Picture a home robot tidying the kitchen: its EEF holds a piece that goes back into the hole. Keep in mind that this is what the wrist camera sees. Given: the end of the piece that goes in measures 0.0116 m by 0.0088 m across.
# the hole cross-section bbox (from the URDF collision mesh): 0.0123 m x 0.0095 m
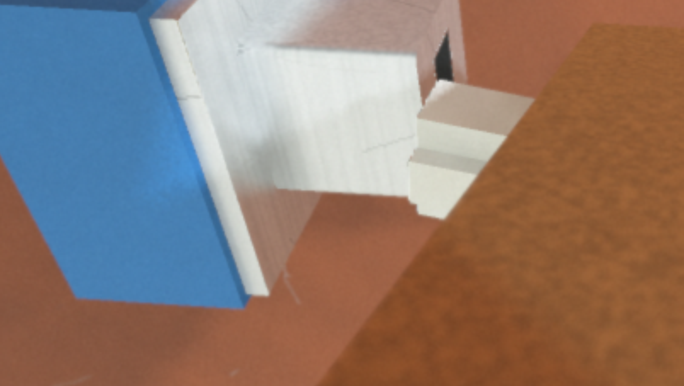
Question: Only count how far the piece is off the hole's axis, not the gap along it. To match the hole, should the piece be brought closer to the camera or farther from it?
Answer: Farther
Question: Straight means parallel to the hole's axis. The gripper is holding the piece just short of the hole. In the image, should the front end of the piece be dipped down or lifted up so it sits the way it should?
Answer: down
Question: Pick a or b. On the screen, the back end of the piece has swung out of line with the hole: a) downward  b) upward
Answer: a
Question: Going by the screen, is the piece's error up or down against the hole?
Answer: The error is down on the screen.
